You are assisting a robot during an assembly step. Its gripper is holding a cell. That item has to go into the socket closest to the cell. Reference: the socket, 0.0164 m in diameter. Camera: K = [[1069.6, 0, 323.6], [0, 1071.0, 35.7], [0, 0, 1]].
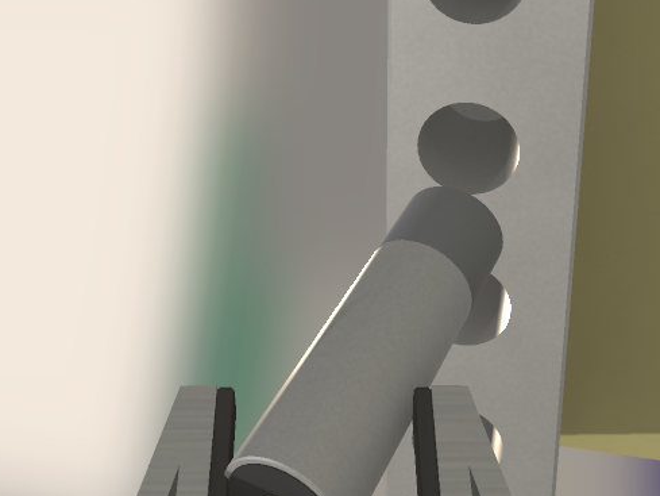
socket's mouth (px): (467, 149)
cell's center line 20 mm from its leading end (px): (397, 322)
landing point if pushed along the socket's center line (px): (471, 147)

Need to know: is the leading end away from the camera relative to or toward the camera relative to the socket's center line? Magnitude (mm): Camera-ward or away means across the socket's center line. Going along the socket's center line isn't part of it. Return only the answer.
0 mm

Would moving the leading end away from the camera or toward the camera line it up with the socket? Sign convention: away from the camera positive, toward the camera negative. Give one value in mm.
0
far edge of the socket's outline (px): (458, 192)
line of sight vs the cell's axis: 43°
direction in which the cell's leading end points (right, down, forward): [0.45, -0.44, 0.77]
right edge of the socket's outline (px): (518, 160)
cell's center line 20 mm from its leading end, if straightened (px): (436, 312)
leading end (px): (454, 228)
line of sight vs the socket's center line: 27°
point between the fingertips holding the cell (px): (324, 397)

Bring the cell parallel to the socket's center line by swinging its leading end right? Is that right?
no
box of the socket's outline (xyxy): [417, 102, 519, 194]

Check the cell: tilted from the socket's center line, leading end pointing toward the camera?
yes

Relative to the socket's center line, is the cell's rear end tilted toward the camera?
no

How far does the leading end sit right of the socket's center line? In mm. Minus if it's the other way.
1
